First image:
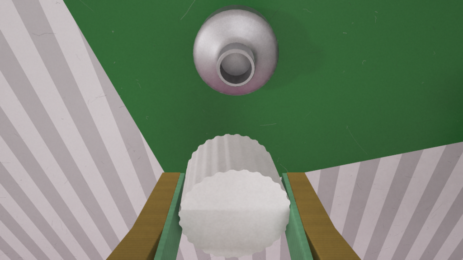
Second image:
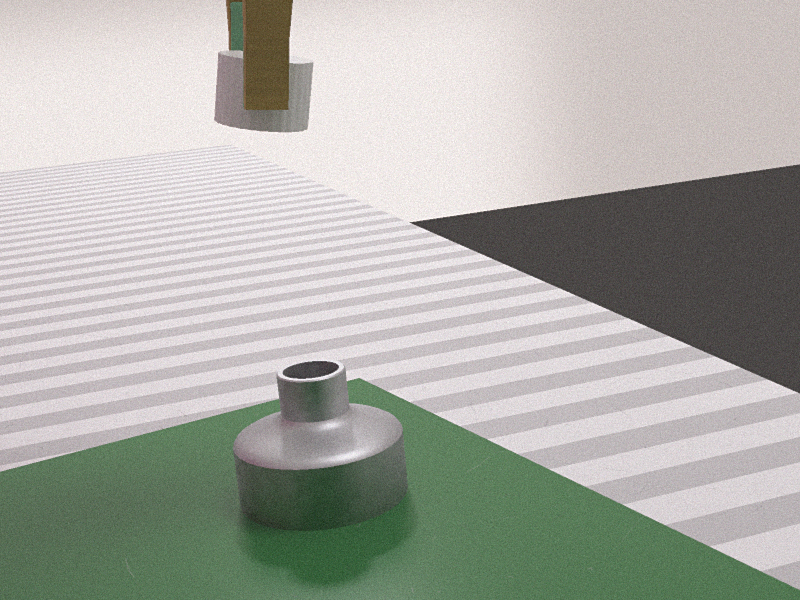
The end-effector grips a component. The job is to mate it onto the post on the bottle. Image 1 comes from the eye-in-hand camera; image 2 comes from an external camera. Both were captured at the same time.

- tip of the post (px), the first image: x=235, y=68
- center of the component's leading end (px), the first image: x=230, y=173
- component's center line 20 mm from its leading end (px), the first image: x=234, y=209
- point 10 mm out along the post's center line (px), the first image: x=235, y=74
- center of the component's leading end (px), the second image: x=261, y=124
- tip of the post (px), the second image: x=310, y=369
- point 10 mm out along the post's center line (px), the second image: x=307, y=343
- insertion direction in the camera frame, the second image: [0.09, 0.97, 0.25]
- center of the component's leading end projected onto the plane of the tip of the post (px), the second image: x=289, y=371
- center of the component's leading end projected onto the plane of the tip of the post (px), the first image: x=233, y=79
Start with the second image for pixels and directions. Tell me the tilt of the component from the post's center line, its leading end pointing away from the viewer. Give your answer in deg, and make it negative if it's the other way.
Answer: 3
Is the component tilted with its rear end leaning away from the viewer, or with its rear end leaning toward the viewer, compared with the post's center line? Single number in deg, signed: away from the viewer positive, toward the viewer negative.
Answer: -3
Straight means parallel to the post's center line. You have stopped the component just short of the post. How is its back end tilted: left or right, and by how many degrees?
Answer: Right, 11°
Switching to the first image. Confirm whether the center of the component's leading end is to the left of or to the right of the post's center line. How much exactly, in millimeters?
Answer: left, 1.3 mm
